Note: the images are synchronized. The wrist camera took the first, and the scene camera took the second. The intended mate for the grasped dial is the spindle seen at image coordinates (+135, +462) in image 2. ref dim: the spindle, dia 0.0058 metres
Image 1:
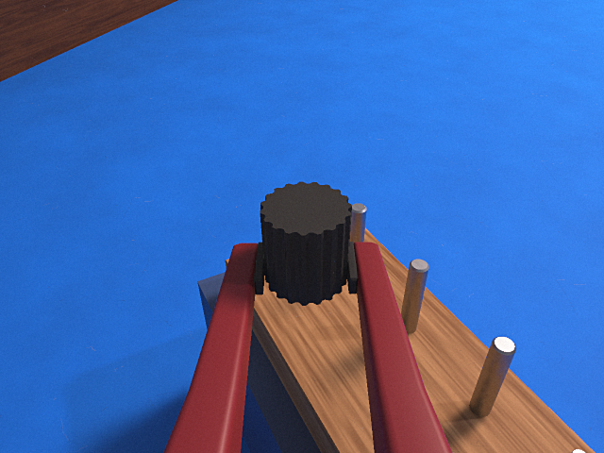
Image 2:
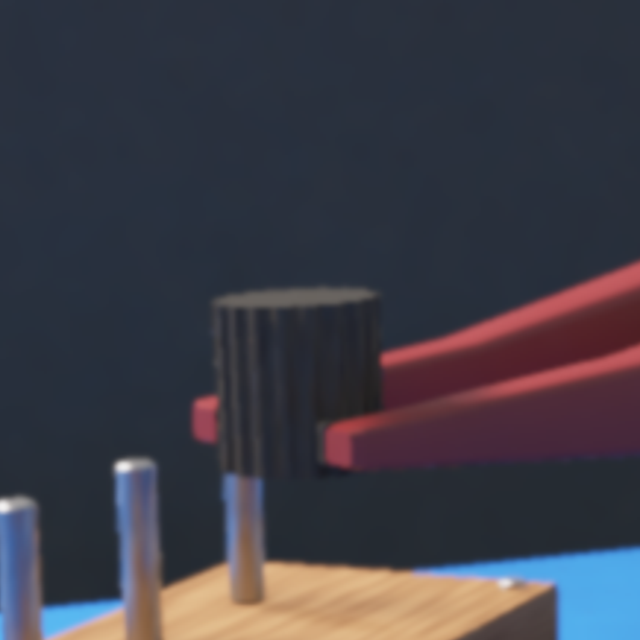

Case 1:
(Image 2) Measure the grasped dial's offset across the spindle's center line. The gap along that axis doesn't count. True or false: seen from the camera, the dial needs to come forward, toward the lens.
False
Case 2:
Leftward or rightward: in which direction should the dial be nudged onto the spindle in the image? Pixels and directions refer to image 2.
Leftward
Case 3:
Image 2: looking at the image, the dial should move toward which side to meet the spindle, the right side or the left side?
the left side
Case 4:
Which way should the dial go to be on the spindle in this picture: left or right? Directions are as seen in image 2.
left
